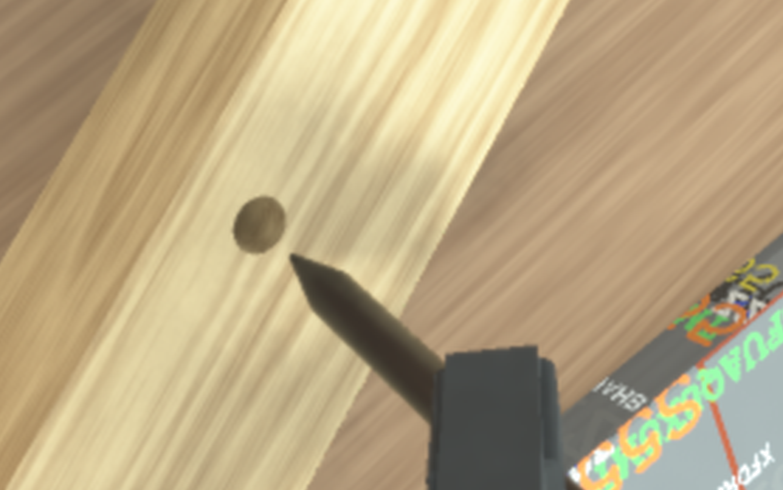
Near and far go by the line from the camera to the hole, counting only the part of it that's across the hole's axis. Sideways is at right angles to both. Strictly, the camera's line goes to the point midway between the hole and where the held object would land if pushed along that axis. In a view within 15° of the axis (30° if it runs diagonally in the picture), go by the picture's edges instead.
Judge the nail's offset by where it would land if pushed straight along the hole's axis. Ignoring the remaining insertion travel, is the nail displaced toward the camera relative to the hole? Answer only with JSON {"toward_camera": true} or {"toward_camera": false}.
{"toward_camera": false}

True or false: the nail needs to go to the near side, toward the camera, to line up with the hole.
True

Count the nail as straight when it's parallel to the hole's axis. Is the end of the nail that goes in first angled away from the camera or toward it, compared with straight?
toward

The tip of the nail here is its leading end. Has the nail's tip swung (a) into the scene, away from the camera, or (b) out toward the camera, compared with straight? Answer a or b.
b

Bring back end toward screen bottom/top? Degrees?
Toward screen top, 9.5°

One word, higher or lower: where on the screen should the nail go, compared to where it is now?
higher
